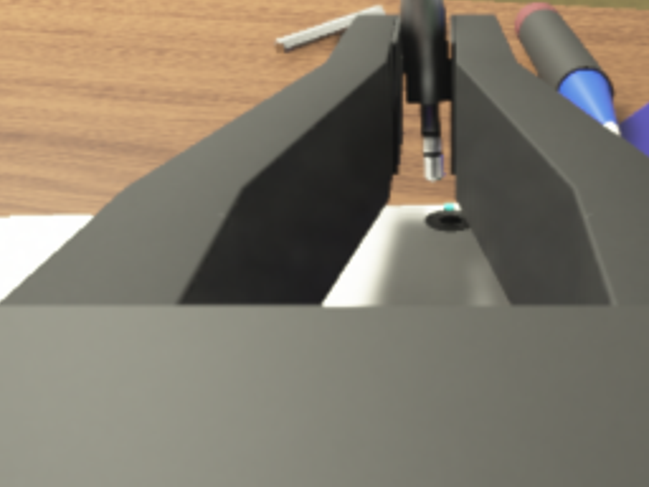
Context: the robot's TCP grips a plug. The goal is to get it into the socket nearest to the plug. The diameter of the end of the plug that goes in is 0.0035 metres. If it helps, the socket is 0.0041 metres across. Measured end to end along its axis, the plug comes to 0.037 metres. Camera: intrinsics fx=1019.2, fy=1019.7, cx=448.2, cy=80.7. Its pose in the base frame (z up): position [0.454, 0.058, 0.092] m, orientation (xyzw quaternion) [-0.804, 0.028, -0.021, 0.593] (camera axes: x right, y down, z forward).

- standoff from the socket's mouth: 5.8 mm
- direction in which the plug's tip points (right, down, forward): [0.07, 0.99, 0.14]
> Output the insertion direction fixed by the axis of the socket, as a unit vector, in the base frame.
[0.00, 0.00, -1.00]
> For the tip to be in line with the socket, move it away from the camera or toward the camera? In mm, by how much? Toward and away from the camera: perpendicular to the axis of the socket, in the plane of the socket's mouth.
4.5 mm toward
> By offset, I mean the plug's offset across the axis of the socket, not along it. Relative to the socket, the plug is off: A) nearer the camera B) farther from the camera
B
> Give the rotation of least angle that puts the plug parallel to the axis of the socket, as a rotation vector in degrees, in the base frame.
[9, 3, 0]
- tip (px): [434, 179]
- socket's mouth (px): [450, 220]
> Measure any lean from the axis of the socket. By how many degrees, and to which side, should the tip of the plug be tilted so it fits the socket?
4° to the left
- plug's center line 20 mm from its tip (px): [426, 66]
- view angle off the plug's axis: 76°
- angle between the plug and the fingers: 99°
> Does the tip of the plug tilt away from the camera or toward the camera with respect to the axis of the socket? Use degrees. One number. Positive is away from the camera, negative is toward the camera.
-9
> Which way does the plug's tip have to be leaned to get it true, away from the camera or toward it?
Away
